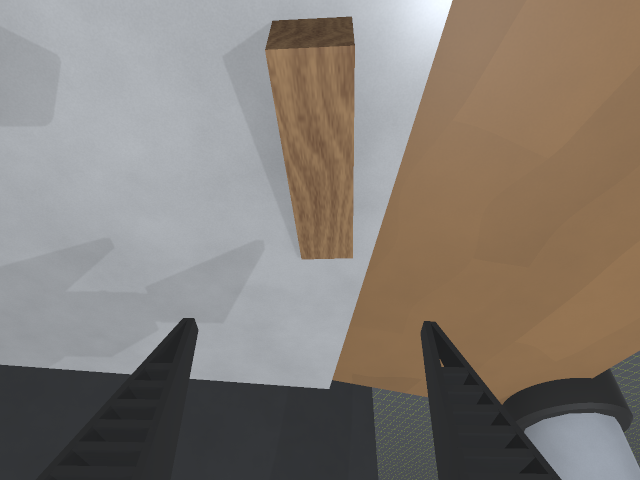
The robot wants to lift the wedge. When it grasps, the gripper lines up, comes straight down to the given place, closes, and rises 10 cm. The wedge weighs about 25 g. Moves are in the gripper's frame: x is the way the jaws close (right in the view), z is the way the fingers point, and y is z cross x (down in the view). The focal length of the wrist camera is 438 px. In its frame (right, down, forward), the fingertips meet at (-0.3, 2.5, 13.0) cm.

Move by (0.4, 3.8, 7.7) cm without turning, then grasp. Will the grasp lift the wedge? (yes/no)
yes
